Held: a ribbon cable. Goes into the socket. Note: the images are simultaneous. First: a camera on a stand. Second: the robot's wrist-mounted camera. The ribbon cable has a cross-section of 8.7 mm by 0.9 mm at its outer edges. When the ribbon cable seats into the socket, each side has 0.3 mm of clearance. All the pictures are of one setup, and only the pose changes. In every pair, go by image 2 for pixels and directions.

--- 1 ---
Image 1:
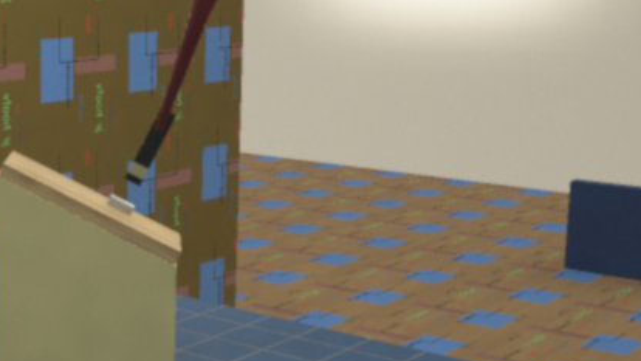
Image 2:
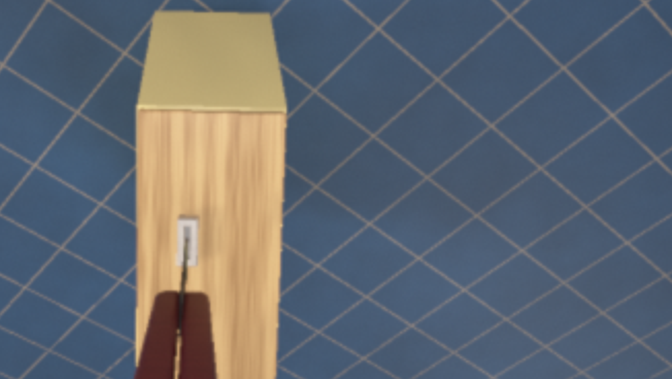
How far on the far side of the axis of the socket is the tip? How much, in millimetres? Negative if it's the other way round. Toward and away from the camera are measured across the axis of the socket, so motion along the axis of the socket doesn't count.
0.0

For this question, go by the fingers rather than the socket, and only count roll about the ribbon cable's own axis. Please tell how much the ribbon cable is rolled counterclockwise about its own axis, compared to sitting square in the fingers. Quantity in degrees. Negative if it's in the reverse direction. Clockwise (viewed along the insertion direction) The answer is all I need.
0

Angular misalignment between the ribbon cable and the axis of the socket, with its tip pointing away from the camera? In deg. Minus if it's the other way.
0

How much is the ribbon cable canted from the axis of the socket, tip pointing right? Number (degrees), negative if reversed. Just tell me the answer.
0
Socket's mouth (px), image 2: (187,243)
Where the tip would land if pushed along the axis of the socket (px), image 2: (187,243)

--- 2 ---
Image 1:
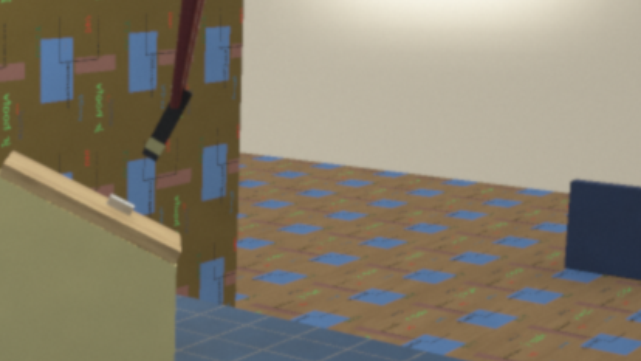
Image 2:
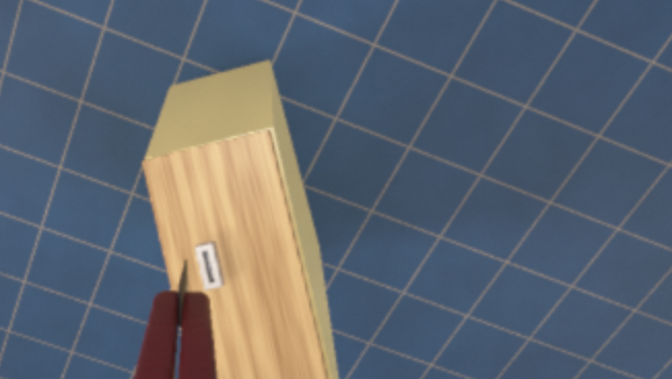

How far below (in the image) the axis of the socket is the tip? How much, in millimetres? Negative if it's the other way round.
-1.7

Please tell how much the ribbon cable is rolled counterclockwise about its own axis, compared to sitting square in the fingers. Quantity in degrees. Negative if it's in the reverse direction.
+2

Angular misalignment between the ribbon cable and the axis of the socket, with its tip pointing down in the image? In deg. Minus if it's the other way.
+3

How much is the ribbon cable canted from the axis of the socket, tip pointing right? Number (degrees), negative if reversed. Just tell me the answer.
-11
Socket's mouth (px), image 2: (208,266)
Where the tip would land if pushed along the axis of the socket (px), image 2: (205,260)

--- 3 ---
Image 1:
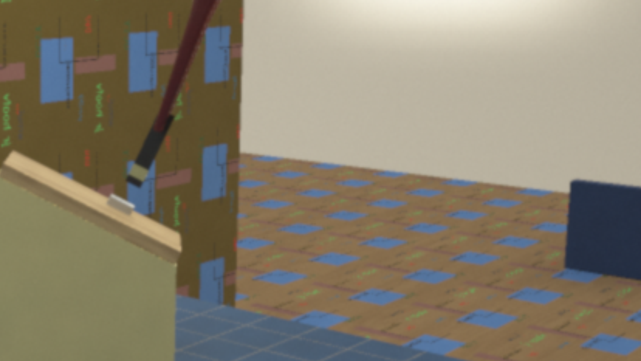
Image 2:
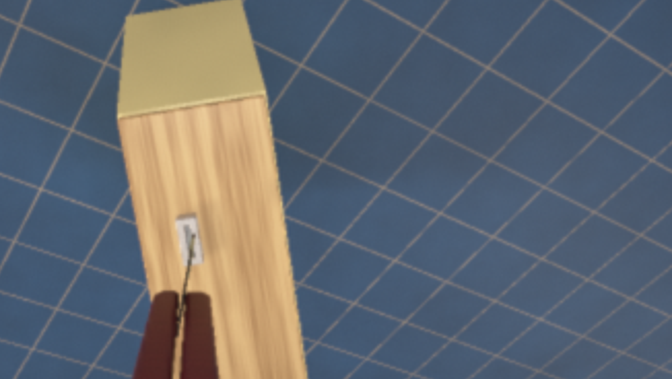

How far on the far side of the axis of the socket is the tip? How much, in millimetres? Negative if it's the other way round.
-1.1

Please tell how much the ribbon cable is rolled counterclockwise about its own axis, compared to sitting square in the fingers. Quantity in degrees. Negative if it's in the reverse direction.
-7

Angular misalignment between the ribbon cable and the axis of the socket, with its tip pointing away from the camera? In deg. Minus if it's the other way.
-2

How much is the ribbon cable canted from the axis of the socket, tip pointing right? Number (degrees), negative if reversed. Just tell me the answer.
+1
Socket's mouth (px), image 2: (189,242)
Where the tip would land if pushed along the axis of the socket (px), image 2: (192,238)

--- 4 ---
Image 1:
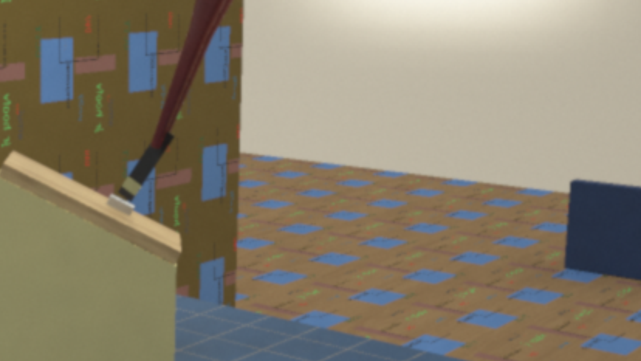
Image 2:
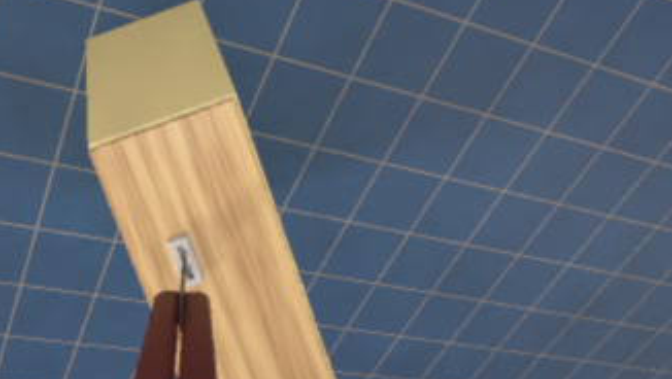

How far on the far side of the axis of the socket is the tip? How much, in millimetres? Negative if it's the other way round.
+0.1

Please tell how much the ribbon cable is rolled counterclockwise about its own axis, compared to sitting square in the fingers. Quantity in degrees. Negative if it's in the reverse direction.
0

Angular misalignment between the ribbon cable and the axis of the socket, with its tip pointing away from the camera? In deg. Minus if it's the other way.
+7
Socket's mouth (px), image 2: (185,262)
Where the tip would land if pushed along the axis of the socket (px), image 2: (184,263)
